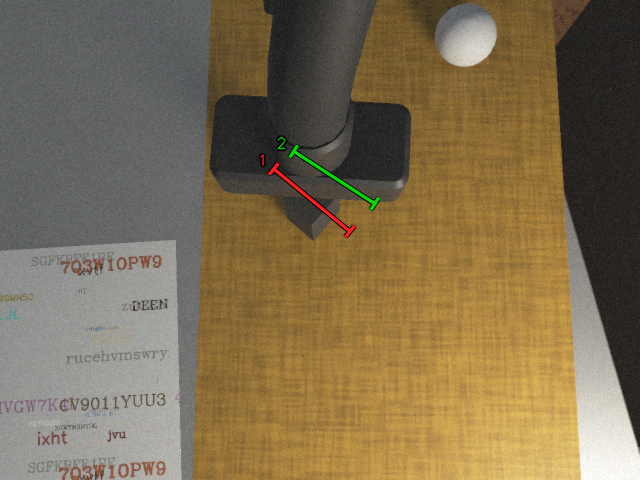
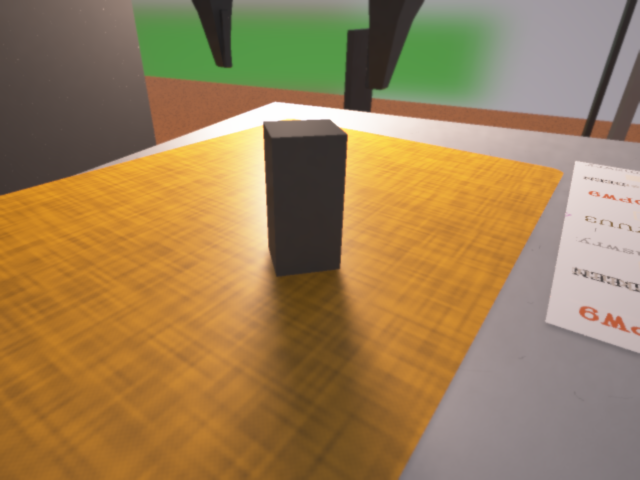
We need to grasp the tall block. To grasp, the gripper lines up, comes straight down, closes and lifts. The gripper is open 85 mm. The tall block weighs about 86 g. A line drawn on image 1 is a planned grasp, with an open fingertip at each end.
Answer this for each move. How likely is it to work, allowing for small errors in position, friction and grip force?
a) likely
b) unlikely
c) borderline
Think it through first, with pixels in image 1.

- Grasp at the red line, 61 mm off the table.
Open fingertips: [273, 168] and [349, 231]
Way in: clear.
The fingers overlap it by 16 mm from their tips.
Width at the pads: 32 mm
Once gripped, the pads press on it head-on.
Weight: about 86 g
Center of mass: [312, 206], 1 mm horizontally from the middle of where it's gripped
The pads can hold that.
Answer: a
